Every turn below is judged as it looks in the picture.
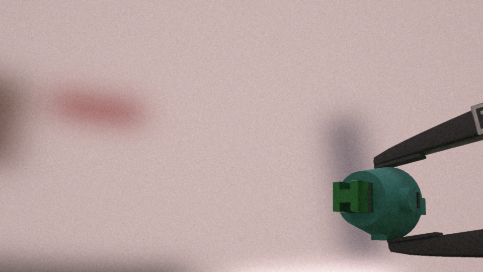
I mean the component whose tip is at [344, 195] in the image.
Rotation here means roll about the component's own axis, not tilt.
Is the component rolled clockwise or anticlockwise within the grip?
Clockwise

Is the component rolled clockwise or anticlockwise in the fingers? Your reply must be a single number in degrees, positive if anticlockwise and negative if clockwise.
-9
